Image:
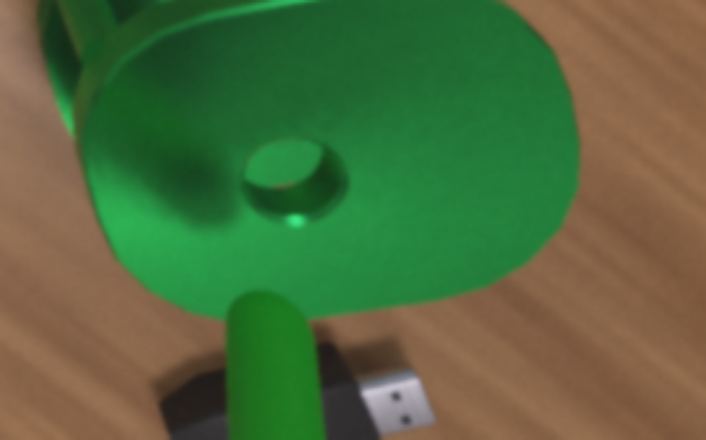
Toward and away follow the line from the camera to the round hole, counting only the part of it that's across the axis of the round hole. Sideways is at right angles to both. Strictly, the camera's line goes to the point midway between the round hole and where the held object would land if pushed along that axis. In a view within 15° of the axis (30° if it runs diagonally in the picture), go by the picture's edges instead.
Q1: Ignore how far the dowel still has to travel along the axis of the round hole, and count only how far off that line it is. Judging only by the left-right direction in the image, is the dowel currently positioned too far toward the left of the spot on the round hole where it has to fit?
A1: Yes

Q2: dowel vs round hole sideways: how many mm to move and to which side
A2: 7.6 mm, right

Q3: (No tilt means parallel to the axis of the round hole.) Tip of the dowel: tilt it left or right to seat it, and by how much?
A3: Left by 19°

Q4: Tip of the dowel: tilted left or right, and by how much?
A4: Right by 19°

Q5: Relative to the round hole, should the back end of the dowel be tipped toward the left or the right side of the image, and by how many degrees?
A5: Toward the right side, 19 degrees

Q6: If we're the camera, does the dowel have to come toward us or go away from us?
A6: toward us

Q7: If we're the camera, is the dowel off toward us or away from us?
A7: away from us
